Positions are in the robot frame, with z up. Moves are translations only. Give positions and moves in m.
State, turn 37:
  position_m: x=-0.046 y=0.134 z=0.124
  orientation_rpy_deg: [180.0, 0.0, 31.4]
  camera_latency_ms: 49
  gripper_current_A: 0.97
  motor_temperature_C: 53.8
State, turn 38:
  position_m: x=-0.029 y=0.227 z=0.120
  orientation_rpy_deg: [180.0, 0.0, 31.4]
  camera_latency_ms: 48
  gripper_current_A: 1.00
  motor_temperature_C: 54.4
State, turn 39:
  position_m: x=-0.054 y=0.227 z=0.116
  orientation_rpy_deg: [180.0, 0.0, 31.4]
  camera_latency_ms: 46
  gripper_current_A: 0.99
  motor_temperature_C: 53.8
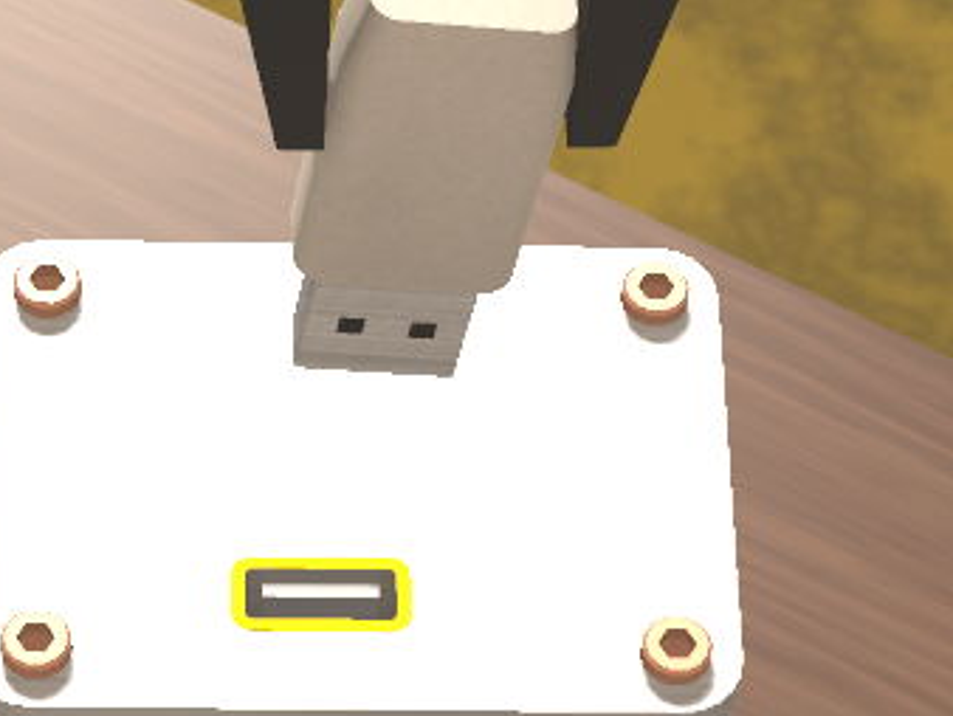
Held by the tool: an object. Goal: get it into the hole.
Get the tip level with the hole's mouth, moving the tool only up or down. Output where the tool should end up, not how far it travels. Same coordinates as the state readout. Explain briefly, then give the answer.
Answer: Now at x=-0.054 y=0.227 z=0.116
Move by x=0.000 y=0.000 z=-0.037
x: -0.054 + 0.000 = -0.054
y: 0.227 + 0.000 = 0.227
z: 0.116 - 0.037 = 0.079
Final answer: x=-0.054 y=0.227 z=0.079

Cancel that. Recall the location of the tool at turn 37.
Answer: x=-0.046 y=0.134 z=0.124
